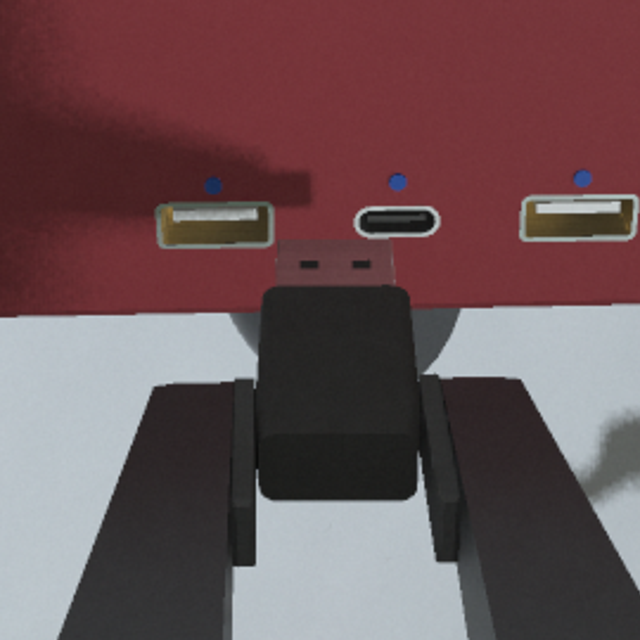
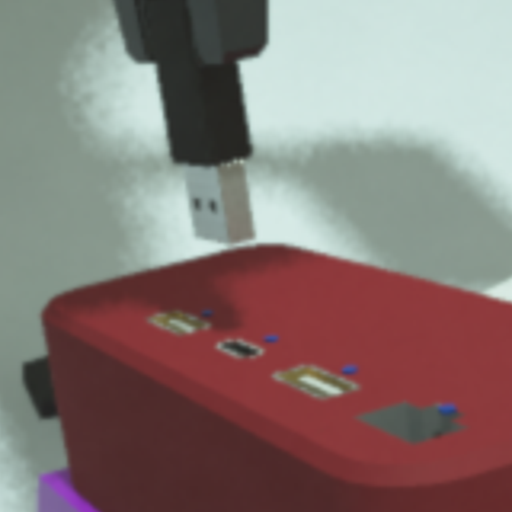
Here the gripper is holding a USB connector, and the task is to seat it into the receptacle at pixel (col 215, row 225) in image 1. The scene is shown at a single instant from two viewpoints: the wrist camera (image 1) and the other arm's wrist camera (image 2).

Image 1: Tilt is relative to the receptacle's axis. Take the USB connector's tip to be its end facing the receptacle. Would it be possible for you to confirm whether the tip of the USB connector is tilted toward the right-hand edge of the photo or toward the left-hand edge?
It is tilted toward the right-hand edge.

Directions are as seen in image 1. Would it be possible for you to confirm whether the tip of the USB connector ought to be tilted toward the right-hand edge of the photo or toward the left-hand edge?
It ought to be tilted toward the left-hand edge.

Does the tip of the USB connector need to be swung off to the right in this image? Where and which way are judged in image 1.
No.

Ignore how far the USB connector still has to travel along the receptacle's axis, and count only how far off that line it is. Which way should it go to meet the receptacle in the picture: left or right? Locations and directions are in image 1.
Left

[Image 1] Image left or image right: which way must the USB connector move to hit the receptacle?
Image left

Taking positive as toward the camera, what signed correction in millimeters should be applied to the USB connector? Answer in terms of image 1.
-4.2 mm

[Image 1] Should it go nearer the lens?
No

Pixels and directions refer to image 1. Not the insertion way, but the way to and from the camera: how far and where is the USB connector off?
4.2 mm too close to the camera
